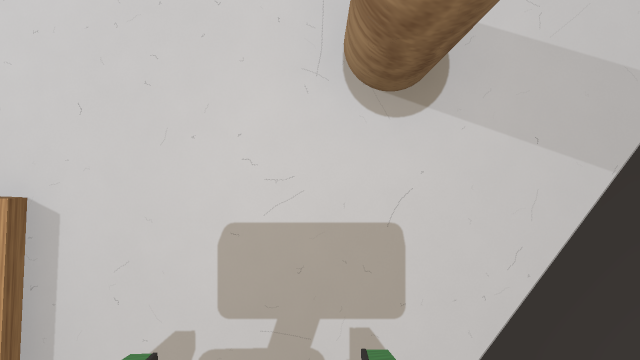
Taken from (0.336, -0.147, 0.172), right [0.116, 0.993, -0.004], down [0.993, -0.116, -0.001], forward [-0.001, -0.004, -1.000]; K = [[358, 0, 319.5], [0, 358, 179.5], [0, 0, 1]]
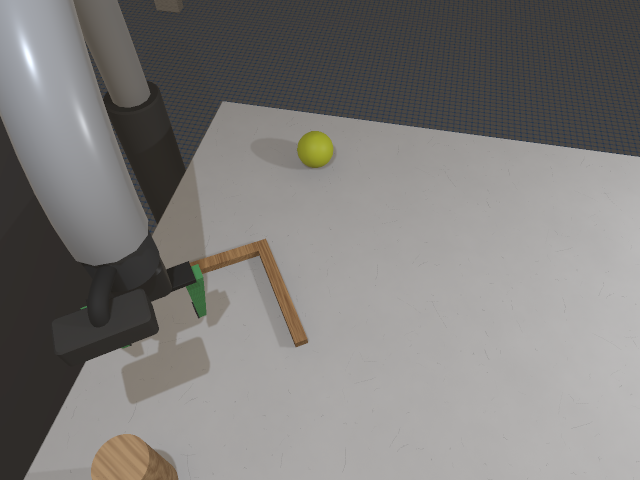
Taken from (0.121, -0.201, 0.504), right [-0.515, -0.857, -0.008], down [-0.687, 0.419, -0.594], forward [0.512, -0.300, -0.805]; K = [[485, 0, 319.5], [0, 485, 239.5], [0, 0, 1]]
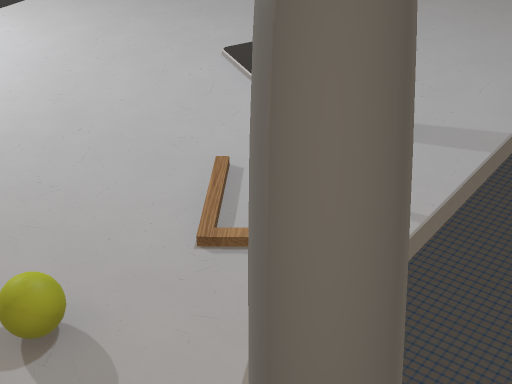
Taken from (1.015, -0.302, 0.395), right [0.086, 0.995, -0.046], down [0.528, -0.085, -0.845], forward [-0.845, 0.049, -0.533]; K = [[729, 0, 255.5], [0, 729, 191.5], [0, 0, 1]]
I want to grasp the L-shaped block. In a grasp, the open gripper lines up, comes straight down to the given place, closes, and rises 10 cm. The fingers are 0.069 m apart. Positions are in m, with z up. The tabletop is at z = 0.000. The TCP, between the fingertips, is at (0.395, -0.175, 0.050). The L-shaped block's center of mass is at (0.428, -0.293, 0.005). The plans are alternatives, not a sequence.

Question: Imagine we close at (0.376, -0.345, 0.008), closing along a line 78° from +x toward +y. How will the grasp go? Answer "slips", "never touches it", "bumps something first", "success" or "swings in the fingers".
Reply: bumps something first

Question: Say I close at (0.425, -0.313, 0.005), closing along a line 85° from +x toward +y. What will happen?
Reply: It's held firmly, and lifts cleanly.

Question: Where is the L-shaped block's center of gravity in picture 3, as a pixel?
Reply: (231, 211)

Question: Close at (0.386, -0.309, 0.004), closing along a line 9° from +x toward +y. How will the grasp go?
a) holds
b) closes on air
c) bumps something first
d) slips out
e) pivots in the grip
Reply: c

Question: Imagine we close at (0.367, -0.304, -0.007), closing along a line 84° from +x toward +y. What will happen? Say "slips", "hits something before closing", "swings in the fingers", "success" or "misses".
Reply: hits something before closing

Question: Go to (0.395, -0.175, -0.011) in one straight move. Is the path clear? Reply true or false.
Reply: false
